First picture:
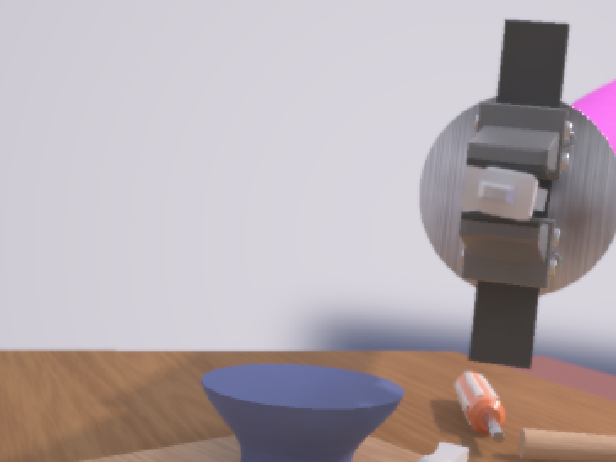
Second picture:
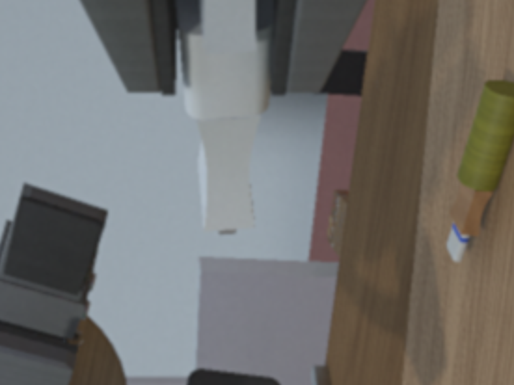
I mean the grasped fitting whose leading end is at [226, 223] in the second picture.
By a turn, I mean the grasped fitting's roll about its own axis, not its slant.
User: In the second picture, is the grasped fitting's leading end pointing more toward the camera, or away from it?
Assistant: away
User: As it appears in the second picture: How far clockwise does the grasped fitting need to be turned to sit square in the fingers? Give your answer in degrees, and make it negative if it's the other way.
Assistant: 5
